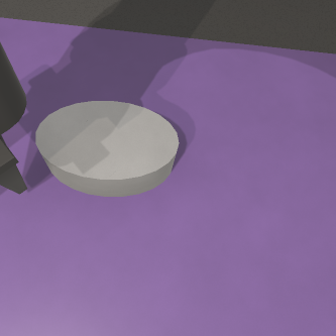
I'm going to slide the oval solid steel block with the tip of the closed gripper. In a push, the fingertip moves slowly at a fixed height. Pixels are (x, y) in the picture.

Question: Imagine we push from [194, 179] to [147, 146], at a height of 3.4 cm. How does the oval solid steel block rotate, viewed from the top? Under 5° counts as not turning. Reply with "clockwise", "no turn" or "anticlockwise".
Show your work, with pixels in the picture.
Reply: In the picture, it goes mostly left.
The center of mass is at [108, 149]. Projected to the push's height, it's at [107, 141].
The push's line passes above the center of mass.
Pushing left, above the center of mass, turns it counterclockwise.
Answer: anticlockwise
